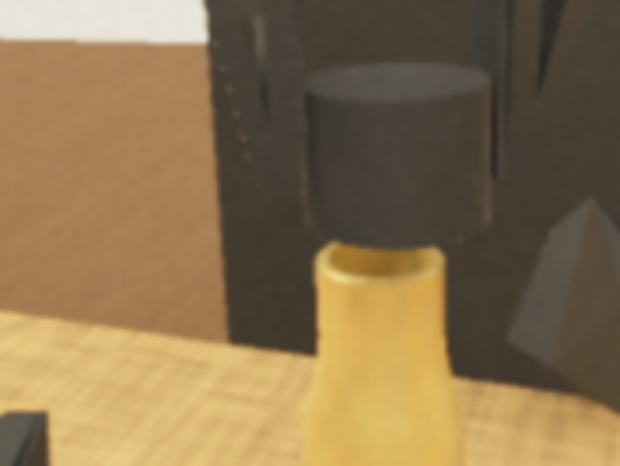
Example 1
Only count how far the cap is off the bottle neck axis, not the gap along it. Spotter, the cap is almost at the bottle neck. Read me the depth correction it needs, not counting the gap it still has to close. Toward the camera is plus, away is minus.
-10.1 mm
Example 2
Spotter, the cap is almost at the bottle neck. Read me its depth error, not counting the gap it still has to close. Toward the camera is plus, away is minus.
+10.1 mm
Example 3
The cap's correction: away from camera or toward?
Away from the camera.
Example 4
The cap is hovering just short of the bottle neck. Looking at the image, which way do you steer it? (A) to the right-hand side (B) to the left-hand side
B
